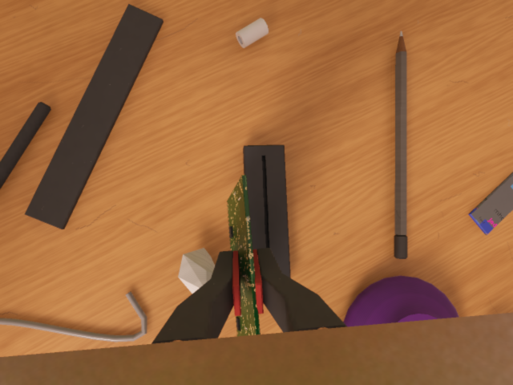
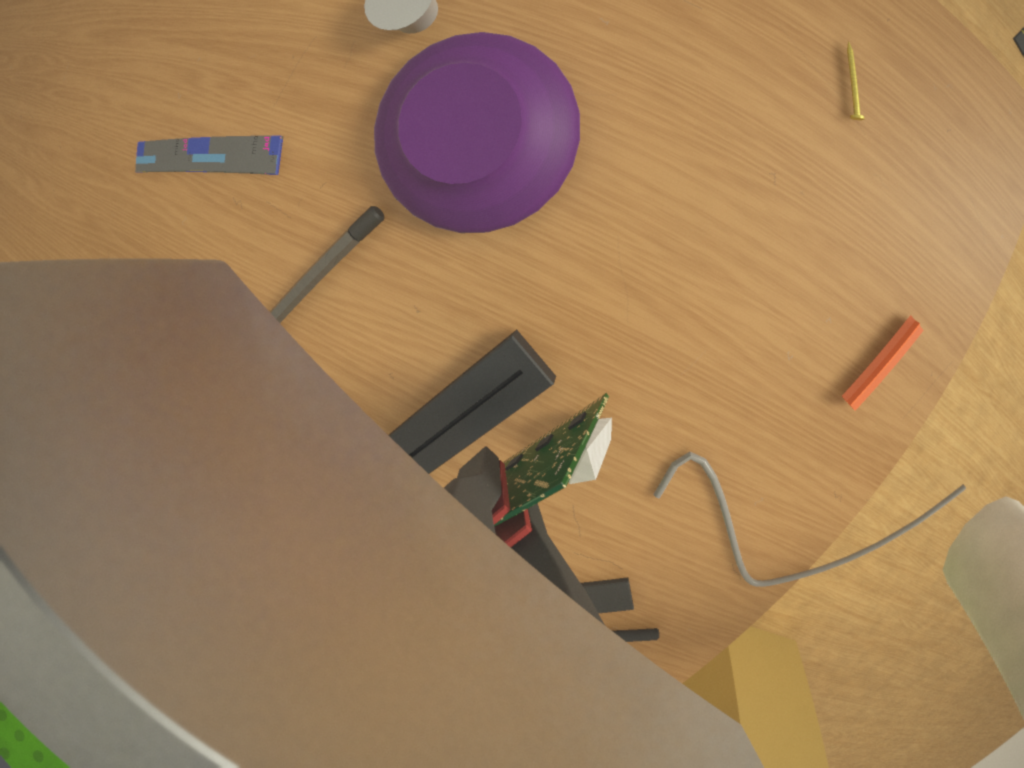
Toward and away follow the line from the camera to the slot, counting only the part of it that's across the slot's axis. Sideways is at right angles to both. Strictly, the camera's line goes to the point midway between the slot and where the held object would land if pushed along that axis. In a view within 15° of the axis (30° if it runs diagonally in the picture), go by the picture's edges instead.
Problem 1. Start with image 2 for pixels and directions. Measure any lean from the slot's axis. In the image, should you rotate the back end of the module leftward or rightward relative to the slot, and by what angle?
Rightward, 9°
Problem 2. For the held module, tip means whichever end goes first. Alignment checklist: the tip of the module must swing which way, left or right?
left
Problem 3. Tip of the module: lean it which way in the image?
Left
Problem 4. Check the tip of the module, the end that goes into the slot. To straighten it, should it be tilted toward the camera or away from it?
Away from it
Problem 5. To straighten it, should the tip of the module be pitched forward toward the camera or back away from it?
The tip should be pitched back away from the camera.
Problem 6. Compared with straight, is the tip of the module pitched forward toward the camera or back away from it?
The tip is pitched forward toward the camera.
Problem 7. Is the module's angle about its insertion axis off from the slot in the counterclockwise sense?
Yes.
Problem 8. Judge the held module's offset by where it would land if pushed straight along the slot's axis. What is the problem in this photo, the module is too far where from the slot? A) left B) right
B
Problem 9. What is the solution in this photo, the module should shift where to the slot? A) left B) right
A
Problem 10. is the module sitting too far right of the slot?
yes
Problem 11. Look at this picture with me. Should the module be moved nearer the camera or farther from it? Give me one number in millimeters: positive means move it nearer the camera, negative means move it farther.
-15.0 mm
